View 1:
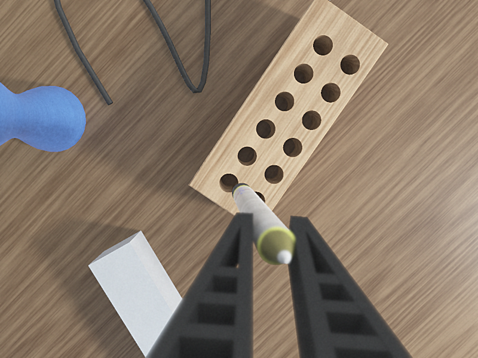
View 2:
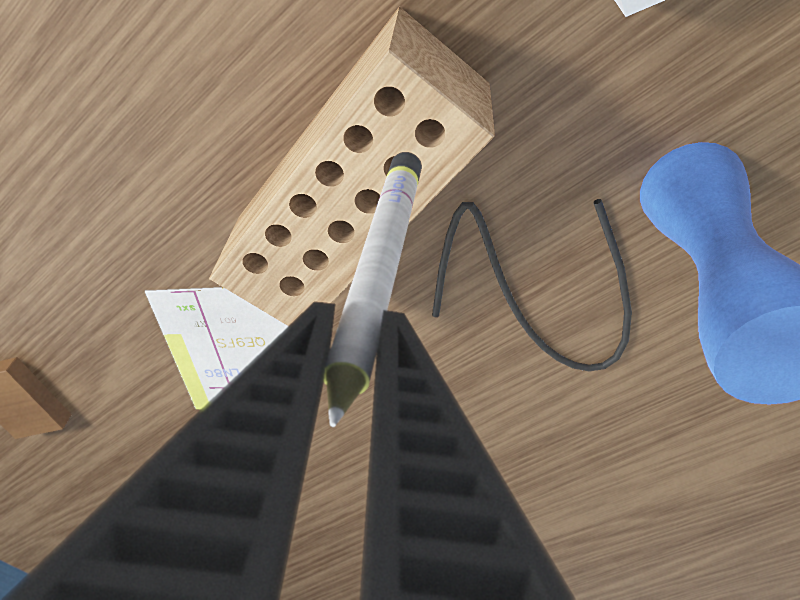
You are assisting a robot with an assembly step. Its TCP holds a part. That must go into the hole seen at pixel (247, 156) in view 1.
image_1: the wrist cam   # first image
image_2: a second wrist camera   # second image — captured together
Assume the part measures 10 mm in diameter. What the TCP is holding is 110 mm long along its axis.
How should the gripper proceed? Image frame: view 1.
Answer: Tilt the part's rear end 4° left, pivoting on its leading end. Shift the part 3.6 mm right and 16.7 mm up in the image. Then push it straight in.
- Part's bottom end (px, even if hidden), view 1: (241, 192)
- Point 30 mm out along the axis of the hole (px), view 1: (249, 159)
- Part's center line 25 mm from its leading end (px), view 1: (246, 200)
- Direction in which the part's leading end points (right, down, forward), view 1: [-0.08, -0.09, 0.99]
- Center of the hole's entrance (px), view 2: (398, 168)
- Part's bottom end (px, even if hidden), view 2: (406, 164)
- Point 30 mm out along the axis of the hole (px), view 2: (391, 211)
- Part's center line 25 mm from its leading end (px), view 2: (395, 203)
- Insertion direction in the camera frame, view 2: [0.07, -0.62, 0.78]
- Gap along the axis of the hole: 27.7 mm
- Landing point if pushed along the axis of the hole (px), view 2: (411, 128)
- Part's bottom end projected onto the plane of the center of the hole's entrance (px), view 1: (240, 185)

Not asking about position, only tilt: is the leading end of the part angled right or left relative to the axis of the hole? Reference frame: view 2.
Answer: Right
